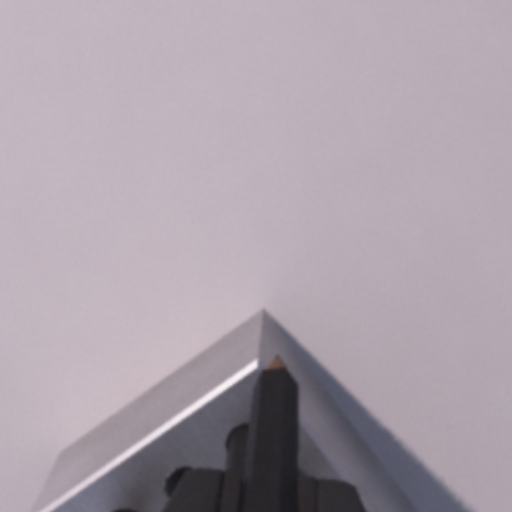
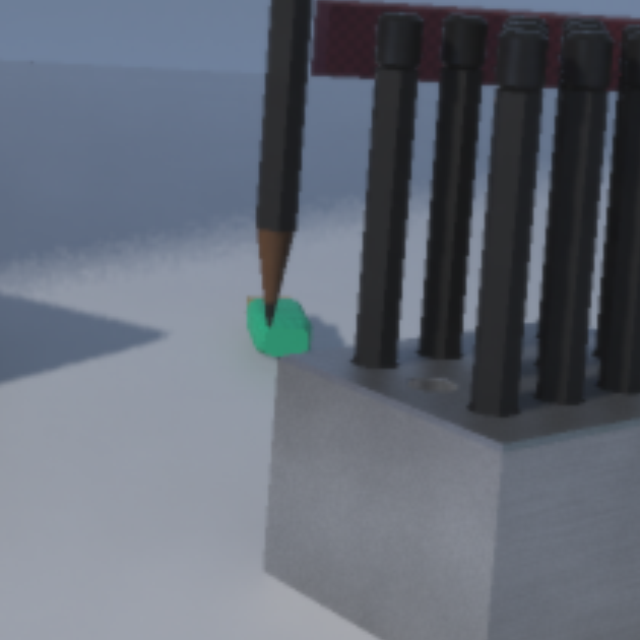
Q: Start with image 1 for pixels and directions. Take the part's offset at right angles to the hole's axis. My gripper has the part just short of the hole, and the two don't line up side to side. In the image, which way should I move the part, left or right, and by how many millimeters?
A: Left, 12.6 mm

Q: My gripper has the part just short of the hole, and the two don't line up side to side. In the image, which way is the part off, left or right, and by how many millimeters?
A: Right, 12.6 mm

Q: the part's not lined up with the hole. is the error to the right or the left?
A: to the right

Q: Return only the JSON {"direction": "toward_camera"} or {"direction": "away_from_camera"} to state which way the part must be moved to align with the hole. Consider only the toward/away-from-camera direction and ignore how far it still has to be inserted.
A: {"direction": "away_from_camera"}

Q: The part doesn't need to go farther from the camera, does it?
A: Yes, it does.

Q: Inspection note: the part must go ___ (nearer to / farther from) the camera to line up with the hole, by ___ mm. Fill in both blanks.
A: Farther from, 28.5 mm
